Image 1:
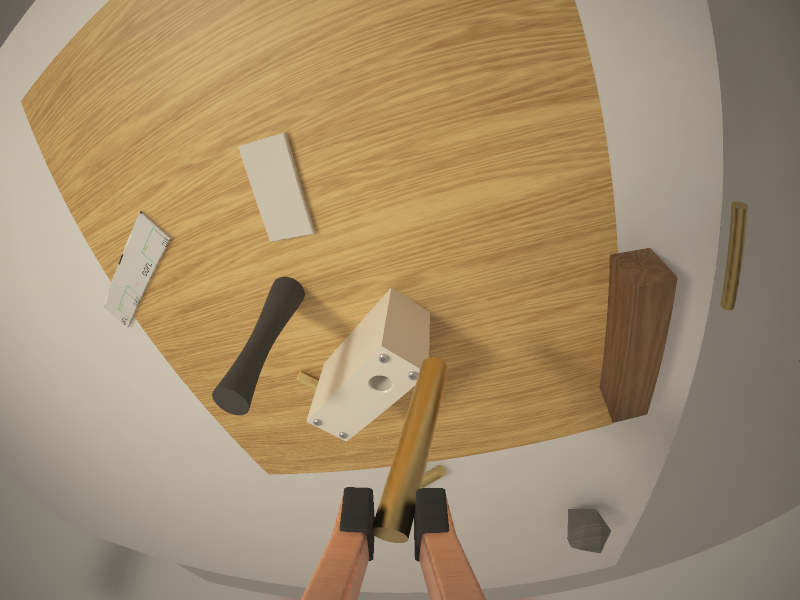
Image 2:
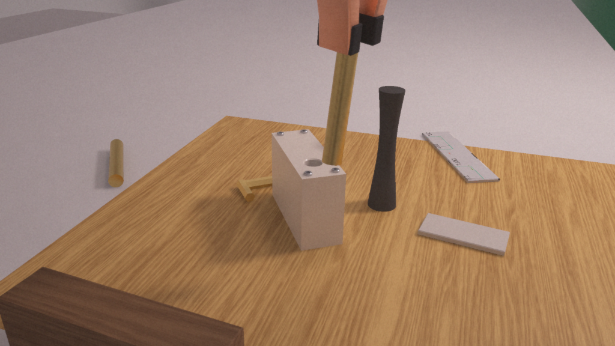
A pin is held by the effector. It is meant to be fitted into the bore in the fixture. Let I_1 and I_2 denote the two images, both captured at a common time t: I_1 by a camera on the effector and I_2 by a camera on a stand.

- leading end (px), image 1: (434, 367)
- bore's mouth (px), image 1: (380, 384)
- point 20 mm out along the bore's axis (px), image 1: (376, 413)
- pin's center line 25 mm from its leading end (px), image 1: (423, 410)
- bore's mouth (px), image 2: (313, 162)
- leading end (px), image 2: (331, 162)
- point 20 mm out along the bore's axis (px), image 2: (313, 134)
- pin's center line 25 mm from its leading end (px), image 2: (337, 120)
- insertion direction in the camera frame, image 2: [-0.02, 0.90, 0.43]
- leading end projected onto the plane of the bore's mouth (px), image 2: (330, 190)
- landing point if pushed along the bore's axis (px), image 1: (434, 340)

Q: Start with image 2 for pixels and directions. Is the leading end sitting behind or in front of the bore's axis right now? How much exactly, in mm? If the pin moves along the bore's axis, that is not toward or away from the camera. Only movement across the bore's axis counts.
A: 40.2 mm in front

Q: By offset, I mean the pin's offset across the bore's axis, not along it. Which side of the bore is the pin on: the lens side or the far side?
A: the lens side

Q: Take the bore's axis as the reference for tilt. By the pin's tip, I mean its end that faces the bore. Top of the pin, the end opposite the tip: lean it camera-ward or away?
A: Camera-ward

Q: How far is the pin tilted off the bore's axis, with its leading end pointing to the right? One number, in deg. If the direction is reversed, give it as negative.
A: -6

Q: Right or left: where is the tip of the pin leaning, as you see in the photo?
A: left

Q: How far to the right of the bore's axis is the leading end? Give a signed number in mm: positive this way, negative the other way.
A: 11.6

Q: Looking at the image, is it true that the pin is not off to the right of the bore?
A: No

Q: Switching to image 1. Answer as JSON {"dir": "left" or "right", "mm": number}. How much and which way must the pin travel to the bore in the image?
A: {"dir": "left", "mm": 24.9}

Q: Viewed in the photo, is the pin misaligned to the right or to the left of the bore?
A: Right

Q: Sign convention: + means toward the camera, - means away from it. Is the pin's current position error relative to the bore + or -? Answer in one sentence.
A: The error is +.

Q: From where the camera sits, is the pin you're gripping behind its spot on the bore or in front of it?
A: In front
